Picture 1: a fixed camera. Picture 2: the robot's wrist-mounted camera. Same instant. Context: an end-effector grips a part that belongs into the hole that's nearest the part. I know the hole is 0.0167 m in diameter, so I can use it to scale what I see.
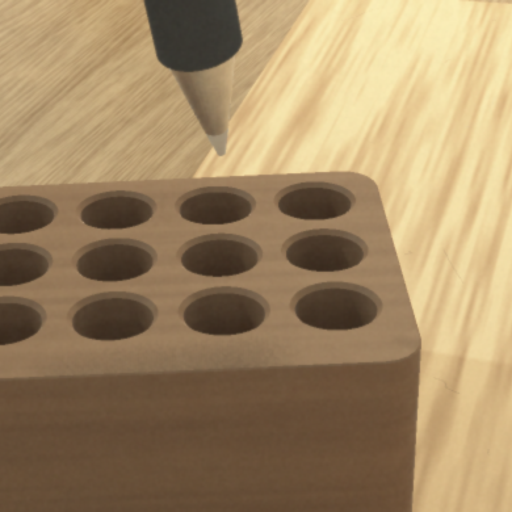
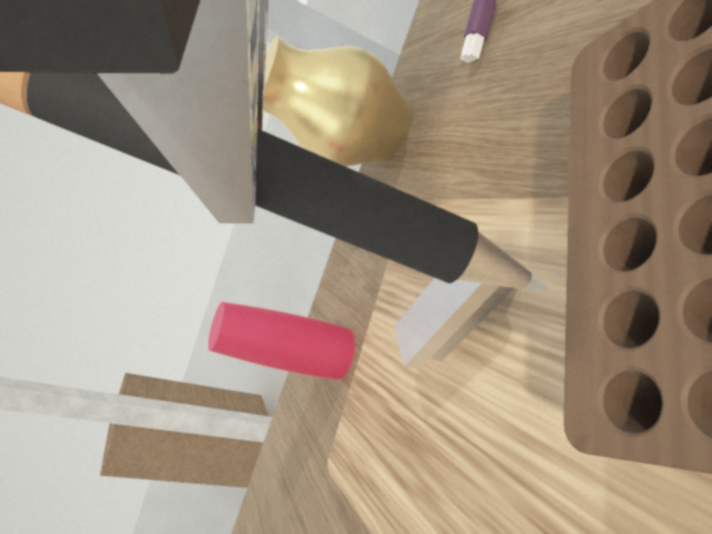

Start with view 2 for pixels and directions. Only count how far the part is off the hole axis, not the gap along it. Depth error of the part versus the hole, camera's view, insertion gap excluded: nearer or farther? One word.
nearer
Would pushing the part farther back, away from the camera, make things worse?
No
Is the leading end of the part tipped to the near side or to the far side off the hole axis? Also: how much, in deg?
near side, 14°
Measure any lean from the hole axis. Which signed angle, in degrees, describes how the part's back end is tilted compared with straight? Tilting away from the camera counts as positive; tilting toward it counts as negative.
+14°
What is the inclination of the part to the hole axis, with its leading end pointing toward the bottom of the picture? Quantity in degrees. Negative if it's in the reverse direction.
3
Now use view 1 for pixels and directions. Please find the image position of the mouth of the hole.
(224, 310)
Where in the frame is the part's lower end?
(221, 153)
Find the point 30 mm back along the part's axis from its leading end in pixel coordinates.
(194, 21)
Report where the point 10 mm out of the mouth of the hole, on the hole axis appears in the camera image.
(222, 267)
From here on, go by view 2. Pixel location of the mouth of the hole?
(627, 318)
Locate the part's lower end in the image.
(546, 288)
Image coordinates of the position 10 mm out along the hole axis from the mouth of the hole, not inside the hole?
(604, 310)
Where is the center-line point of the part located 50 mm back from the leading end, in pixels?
(364, 212)
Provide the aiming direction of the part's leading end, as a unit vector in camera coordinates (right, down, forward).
[0.91, 0.36, 0.19]
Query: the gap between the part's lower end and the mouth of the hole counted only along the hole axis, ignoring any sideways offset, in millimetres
34.3 mm
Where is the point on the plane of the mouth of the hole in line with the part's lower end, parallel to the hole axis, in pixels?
(634, 319)
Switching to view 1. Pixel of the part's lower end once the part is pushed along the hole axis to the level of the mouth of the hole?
(225, 305)
